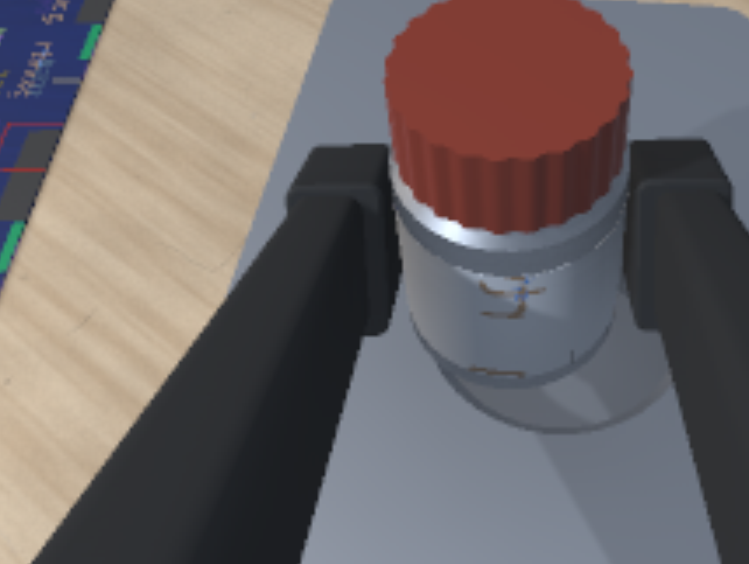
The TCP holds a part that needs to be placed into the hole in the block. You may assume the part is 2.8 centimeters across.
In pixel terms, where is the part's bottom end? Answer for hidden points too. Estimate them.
(512, 303)

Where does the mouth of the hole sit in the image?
(558, 308)

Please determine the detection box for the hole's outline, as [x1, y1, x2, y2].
[437, 211, 680, 421]

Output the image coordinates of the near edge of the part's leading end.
(510, 383)

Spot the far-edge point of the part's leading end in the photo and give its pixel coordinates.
(514, 233)

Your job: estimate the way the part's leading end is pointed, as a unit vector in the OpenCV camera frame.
[0.01, 0.70, 0.71]

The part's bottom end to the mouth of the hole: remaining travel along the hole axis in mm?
5 mm

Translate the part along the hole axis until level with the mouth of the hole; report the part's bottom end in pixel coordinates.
(513, 324)

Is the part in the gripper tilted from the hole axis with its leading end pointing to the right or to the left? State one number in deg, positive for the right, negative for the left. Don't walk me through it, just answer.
-0.1

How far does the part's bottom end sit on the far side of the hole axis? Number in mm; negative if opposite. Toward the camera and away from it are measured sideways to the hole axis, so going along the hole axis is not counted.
-3

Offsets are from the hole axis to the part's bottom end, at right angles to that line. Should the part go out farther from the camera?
Yes
